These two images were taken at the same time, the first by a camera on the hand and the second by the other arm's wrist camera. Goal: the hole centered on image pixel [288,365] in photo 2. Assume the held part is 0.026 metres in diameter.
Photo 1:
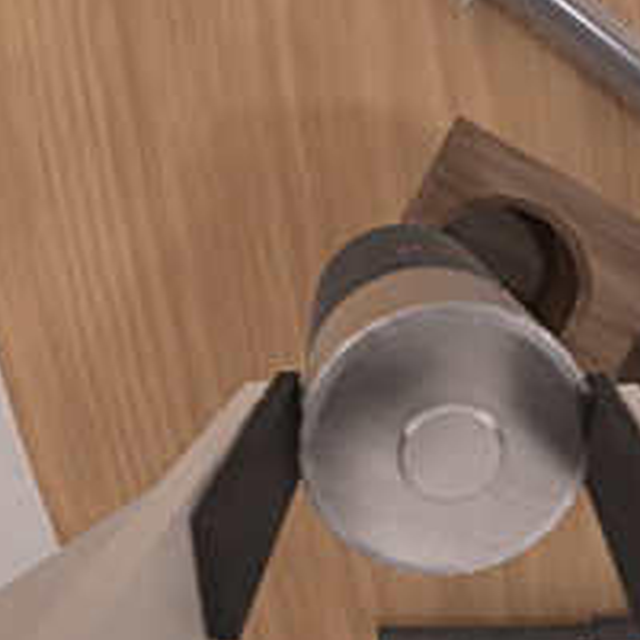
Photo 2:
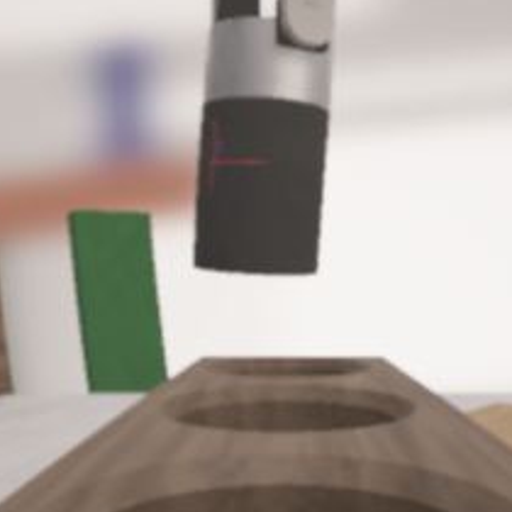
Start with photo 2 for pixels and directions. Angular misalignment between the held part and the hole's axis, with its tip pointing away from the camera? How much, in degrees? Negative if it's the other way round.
+7

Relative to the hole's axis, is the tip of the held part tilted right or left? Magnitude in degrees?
Left, 4°

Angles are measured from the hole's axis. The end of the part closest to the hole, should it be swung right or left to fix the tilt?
It should be swung right.

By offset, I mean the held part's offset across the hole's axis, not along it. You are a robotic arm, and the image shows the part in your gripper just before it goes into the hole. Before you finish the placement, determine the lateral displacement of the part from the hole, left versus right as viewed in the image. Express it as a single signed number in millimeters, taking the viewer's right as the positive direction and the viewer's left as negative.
-6 mm

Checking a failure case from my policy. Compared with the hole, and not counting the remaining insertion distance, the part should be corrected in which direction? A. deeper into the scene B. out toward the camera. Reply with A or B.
B

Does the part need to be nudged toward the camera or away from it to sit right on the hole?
Toward it
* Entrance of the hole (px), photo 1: (499, 289)
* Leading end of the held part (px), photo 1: (402, 312)
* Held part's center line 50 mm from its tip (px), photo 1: (450, 450)
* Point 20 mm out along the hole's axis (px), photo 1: (508, 320)
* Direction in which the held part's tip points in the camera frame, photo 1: [-0.14, -0.13, 0.98]
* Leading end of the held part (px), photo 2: (255, 270)
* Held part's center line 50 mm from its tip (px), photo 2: (271, 35)
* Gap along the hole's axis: 18 mm
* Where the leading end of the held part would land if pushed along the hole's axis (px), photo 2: (255, 358)
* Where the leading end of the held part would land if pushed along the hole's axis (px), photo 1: (407, 285)
